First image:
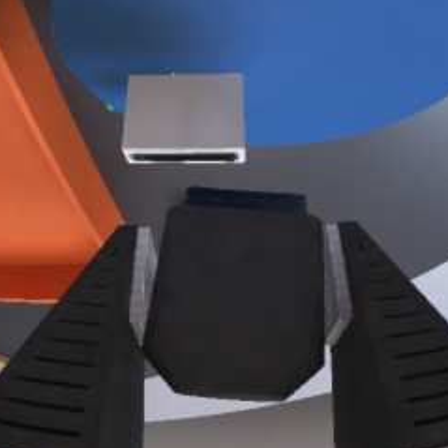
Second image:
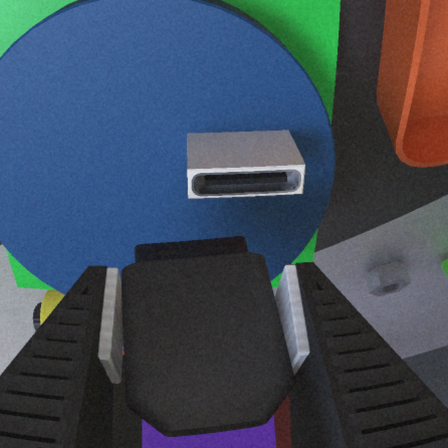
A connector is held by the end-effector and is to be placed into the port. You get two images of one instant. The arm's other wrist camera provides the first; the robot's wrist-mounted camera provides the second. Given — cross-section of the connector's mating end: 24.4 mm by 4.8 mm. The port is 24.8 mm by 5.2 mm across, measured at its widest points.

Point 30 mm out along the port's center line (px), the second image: (266, 268)
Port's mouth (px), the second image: (247, 183)
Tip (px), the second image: (190, 246)
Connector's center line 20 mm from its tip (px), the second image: (201, 327)
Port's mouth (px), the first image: (184, 157)
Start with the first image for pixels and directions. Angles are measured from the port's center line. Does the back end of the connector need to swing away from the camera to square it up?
Yes
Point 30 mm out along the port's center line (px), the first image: (181, 288)
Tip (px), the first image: (246, 196)
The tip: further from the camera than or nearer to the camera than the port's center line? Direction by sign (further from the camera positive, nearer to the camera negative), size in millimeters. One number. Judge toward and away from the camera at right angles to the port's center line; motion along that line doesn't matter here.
-8.8
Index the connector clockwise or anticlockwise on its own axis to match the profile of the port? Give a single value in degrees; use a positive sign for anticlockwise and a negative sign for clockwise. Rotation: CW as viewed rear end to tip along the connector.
1.2
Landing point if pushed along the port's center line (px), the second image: (189, 214)
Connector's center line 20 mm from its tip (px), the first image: (239, 286)
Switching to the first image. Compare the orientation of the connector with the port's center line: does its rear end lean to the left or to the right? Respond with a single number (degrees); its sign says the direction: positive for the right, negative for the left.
-6.0
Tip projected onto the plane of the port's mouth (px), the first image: (244, 141)
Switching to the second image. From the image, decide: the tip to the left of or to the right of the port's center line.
Left
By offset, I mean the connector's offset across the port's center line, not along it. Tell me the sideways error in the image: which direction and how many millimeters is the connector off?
Left, 14.5 mm
